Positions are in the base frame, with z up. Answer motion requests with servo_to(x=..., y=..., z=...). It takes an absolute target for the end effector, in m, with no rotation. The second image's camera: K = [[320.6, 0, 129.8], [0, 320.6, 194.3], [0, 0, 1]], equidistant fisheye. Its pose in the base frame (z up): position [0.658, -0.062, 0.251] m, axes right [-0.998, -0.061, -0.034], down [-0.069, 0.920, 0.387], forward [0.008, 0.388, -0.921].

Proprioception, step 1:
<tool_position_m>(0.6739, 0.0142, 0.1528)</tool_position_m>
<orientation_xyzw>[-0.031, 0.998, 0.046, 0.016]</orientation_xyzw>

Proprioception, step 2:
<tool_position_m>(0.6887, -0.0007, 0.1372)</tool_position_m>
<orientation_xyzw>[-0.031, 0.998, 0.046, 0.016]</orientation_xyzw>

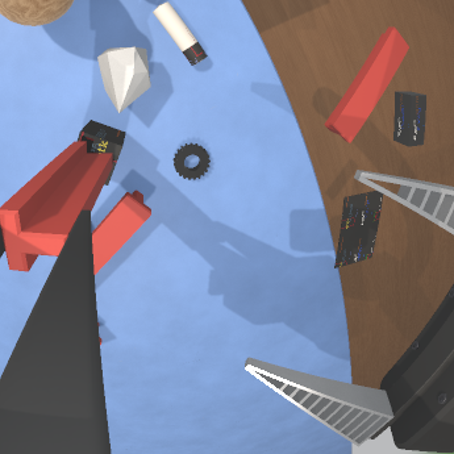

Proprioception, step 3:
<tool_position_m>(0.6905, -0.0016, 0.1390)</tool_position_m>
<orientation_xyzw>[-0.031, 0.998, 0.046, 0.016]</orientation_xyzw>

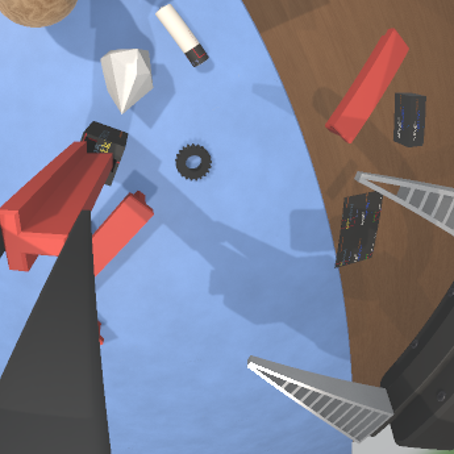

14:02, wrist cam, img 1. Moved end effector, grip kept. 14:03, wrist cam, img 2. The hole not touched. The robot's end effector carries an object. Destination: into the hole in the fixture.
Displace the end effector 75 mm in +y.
servo_to(x=0.6905, y=0.0734, z=0.1390)
